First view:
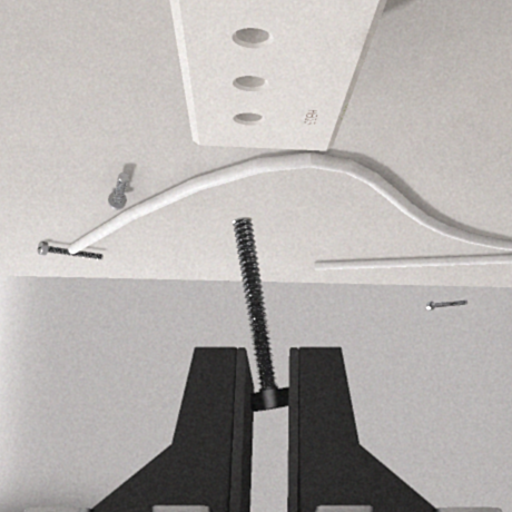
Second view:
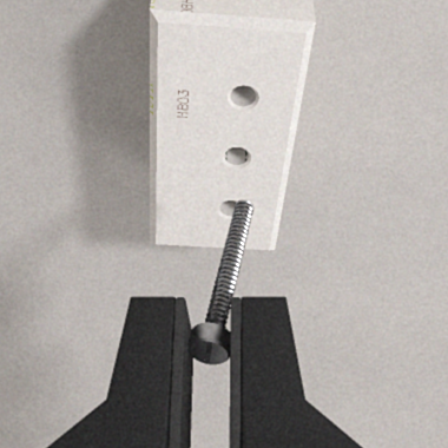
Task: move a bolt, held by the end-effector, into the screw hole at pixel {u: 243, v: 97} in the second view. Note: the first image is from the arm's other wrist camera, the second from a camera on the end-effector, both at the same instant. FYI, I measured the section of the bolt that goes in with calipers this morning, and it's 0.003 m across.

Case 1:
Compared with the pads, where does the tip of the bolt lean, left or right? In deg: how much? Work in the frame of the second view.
9.4° right
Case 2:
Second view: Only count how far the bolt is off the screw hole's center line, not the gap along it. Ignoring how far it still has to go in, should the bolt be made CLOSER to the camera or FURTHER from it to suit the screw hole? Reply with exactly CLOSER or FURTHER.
CLOSER
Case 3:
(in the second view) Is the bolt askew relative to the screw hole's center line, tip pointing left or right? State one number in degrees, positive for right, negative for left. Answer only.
10.2
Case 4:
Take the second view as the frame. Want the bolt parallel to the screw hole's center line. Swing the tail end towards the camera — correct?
no
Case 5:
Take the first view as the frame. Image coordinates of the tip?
(242, 219)
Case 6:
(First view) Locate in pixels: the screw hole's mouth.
(249, 119)
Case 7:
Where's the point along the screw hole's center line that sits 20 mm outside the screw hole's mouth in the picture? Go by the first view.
(245, 242)
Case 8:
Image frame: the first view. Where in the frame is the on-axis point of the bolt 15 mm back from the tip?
(258, 320)
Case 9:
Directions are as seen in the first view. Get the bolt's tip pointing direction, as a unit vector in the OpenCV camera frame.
[-0.16, -0.98, 0.13]
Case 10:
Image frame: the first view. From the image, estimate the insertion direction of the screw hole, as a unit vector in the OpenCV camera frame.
[0.01, -0.99, 0.17]
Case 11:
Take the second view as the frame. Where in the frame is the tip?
(244, 205)
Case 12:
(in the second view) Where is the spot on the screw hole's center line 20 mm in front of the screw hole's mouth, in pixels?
(244, 184)
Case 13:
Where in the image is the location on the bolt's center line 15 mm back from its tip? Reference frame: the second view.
(226, 279)
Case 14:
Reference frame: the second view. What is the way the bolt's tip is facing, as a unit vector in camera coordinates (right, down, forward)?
[0.16, -0.70, 0.69]
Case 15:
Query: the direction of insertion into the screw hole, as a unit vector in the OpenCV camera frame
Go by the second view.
[-0.01, -0.73, 0.68]
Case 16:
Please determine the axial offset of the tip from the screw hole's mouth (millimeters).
18.0
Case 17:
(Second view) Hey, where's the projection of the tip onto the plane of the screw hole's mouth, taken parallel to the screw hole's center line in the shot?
(243, 129)
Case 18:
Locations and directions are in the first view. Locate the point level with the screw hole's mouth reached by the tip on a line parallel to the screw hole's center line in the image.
(245, 102)
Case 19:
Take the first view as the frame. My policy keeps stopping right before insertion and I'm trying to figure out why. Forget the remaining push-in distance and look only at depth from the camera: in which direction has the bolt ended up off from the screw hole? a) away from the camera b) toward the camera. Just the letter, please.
b
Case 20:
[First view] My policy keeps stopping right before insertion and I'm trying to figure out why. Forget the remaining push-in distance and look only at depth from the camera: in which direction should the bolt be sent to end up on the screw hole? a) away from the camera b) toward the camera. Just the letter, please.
a
